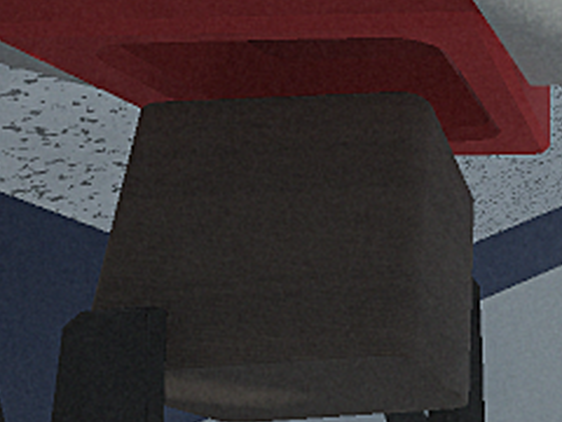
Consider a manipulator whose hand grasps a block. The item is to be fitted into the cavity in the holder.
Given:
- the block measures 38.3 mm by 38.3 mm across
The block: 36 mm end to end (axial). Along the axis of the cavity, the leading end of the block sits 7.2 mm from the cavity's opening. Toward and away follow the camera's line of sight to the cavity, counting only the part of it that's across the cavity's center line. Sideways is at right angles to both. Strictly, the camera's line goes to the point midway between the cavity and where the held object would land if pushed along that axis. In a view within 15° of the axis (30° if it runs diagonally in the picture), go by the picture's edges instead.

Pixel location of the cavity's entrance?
(331,101)
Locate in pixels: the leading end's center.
(331,162)
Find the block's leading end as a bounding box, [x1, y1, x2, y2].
[128, 88, 478, 217]
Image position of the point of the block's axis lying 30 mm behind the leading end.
(308,352)
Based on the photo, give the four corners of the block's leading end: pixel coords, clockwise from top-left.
(128,101), (425,88), (478,206), (261,217)
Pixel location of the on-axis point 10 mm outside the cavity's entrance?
(327,167)
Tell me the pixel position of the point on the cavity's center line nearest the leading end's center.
(328,148)
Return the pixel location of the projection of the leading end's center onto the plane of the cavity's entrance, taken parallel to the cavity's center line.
(334,118)
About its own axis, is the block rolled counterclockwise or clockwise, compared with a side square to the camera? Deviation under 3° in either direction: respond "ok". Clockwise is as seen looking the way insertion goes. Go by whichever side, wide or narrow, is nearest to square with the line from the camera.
Counterclockwise
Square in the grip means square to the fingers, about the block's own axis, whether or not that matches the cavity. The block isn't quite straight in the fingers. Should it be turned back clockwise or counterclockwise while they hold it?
It should be turned back counterclockwise, 29 degrees.
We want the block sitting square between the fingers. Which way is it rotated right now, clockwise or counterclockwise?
Right now it's rotated clockwise, by 29°.
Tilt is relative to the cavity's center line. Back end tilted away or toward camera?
toward
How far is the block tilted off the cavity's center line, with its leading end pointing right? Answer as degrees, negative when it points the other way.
3
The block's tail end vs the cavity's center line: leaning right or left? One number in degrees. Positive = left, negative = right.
3
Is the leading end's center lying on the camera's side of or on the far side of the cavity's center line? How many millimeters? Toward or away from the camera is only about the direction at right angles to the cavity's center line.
Far side, 8 mm
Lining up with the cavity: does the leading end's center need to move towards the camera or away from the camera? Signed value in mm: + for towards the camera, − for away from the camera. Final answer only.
8
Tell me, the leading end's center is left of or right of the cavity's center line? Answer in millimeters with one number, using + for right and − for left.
1
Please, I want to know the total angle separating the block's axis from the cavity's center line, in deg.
13°
